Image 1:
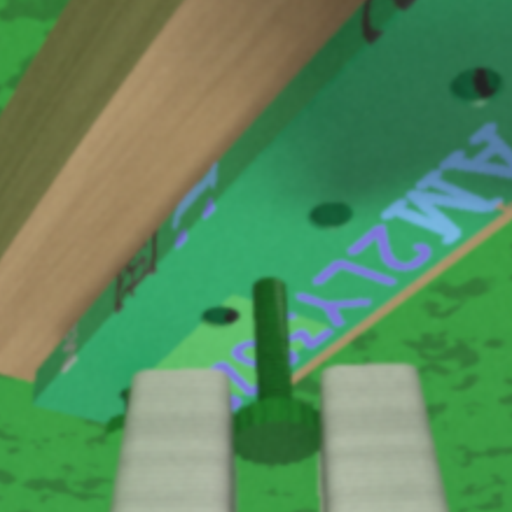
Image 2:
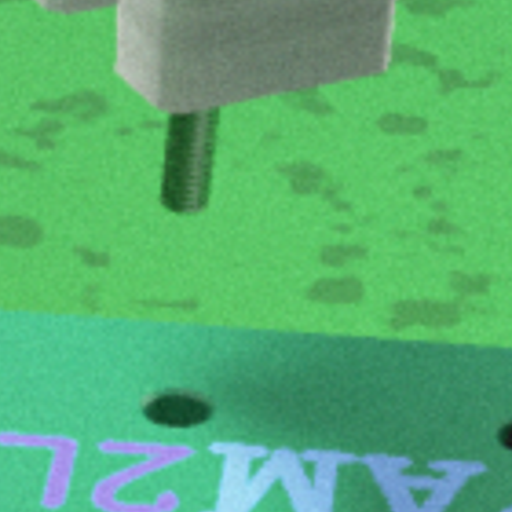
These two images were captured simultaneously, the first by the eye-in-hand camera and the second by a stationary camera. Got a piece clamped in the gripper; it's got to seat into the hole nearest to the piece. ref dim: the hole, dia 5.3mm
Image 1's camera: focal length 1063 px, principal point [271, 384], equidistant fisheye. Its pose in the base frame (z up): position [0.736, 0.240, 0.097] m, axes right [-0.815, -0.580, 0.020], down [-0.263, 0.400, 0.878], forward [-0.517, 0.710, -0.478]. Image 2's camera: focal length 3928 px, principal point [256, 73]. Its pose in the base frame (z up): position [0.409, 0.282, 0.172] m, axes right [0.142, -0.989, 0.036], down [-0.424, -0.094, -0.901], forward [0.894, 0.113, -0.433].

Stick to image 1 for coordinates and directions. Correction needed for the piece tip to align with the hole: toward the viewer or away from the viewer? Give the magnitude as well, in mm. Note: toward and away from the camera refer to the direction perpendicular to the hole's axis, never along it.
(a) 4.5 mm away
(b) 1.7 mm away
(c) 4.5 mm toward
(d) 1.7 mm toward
a
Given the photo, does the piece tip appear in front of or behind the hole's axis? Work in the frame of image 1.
In front
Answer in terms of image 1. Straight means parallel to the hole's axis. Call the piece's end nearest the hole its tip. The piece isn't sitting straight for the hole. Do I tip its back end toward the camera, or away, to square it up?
Away
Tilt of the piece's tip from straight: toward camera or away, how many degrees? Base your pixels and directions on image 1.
Away, 4°
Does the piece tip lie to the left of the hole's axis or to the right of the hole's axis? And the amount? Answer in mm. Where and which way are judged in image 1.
7.8 mm left
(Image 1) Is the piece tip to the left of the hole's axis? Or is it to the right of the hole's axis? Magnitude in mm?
7.8 mm left
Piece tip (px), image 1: [269, 286]
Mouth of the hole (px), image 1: [332, 217]
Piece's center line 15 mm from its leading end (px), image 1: [274, 398]
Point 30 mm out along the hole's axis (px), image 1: [345, 435]
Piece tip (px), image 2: [184, 203]
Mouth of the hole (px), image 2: [177, 407]
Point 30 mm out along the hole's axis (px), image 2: [188, 56]
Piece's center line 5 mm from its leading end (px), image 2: [190, 146]
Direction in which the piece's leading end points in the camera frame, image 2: [-0.11, 0.90, 0.42]
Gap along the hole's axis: 13.0 mm
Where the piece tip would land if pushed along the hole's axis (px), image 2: [179, 349]
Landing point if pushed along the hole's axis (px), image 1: [266, 197]
